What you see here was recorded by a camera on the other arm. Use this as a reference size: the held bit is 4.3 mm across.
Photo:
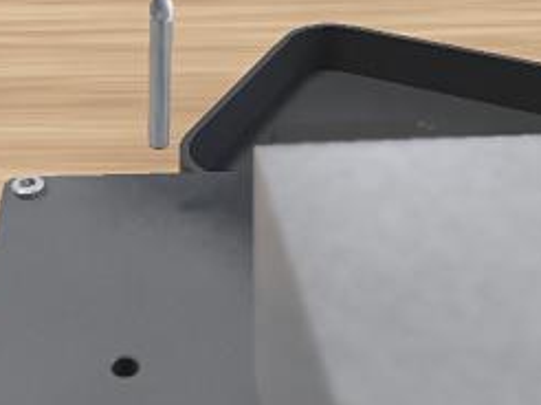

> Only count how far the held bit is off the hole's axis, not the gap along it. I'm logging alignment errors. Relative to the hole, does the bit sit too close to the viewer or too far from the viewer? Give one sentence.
It sits too far from the viewer.
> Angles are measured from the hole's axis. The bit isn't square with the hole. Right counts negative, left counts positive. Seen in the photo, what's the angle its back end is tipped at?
-2.8°
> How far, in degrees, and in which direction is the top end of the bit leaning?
2.8° to the right
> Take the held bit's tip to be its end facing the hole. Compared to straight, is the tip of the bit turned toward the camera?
Yes
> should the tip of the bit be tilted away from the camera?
yes
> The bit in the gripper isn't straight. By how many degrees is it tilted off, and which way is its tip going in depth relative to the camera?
9.9°, tip toward the camera
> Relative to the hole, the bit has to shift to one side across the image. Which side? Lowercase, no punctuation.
left
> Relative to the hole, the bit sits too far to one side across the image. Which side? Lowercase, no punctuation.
right
